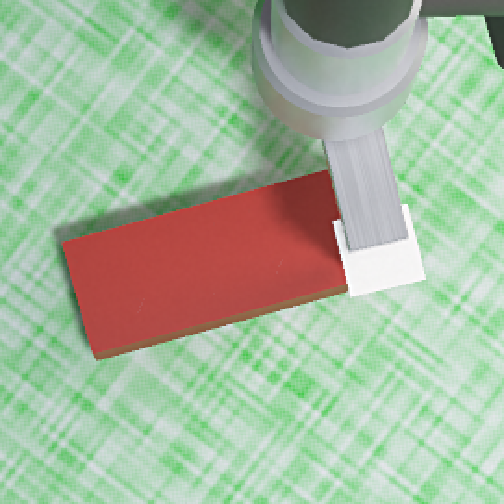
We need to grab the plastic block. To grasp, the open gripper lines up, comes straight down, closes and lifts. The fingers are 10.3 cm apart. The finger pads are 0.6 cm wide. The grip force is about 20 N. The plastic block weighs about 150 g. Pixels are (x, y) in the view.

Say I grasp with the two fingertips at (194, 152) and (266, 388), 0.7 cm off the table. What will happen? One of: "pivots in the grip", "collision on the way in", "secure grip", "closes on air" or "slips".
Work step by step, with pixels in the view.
Way in: clear.
The fingers overlap it by 2.2 cm from their tips.
Width at the pads: 4.7 cm
Once gripped, the pads press on it head-on.
Weight: about 150 g
Center of mass: (227, 261), 0.0 cm horizontally from the middle of where it's gripped
The pads can hold that.
Answer: secure grip
